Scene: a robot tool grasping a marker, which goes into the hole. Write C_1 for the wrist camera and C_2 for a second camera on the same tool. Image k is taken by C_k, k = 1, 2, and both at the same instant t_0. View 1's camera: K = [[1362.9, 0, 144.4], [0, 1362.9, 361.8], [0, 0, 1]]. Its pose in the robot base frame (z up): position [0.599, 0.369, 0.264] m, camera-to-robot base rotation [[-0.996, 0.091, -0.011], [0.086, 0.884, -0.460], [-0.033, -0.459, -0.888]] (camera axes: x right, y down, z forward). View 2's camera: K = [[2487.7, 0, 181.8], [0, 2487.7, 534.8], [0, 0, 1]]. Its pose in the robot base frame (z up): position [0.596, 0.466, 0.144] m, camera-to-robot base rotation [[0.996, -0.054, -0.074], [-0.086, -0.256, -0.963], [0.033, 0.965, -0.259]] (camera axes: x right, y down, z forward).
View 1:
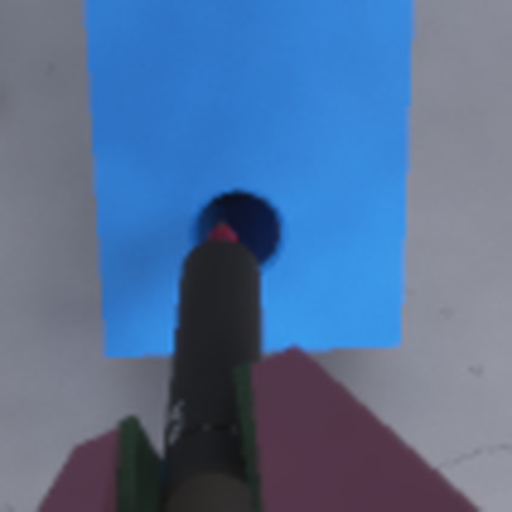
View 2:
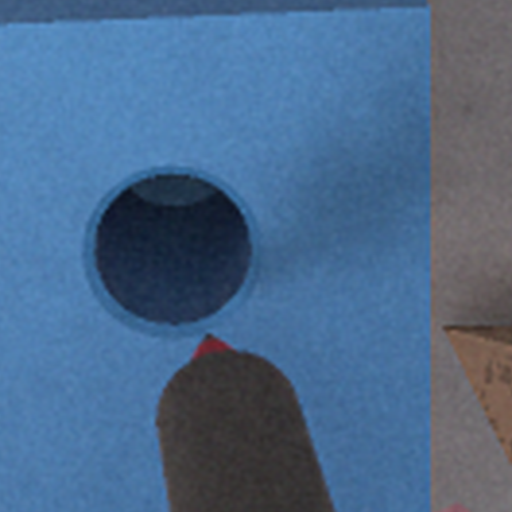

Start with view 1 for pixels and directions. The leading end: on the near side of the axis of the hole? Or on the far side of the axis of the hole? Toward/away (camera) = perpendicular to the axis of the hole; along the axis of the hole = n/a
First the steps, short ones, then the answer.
View 1: leading end at [221, 223], hole at [237, 234]
View 2: leading end at [209, 340], hole at [172, 253]
Let g be the gap along the axis, d the offset away from view 1's camera, and s the offset to the right in view 1
s ≈ -2.4 mm
In view 1 it looks -2.5 mm out along the axis: 0.32 g + 0.95 d + 0.01 s = -2.5
In view 2 it looks 8.3 mm out along the axis: 0.3 g - 0.93 d + 0.2 s = 8.3
Solving: g = 10.4 mm, d = -6.1 mm
=> Near side
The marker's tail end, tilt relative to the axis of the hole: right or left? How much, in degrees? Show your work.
Leading end at [221, 223]
50 mm back along its center line: [218, 346]
If it were straight, that would be at [240, 333]
The difference has a component of 23.9 px left
At about 7.09 px/mm, that's 23.9 / 7.09 = 3.4 mm
Its tail end leans asin(3.4 / 50) = 4° that way, so its leading end points right
=> Left, 4°
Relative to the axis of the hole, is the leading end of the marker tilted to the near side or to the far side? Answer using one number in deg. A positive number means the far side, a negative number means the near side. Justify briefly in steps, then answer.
Leading end at [221, 223]
50 mm back along its center line: [218, 346]
If it were straight, that would be at [240, 333]
The difference has a component of 9.6 px to the far side
At about 6.51 px/mm, that's 9.6 / 6.51 = 1.5 mm
Its tail end leans asin(1.5 / 50) = 2° that way, so its leading end points to the near side
=> -2
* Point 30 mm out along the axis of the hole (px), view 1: [249, 293]
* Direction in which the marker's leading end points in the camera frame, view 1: [0.06, -0.44, 0.90]
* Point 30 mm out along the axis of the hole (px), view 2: [171, 355]
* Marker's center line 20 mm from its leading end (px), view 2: [225, 405]
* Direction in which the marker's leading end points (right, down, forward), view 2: [-0.06, -0.36, 0.93]
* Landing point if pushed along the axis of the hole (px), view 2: [208, 306]
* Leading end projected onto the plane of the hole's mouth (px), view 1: [219, 205]
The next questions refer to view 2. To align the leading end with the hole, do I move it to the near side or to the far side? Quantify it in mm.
Near side, 5.5 mm
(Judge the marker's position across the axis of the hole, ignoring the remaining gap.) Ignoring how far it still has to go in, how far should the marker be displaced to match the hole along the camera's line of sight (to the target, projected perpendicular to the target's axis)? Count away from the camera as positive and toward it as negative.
-5.5 mm
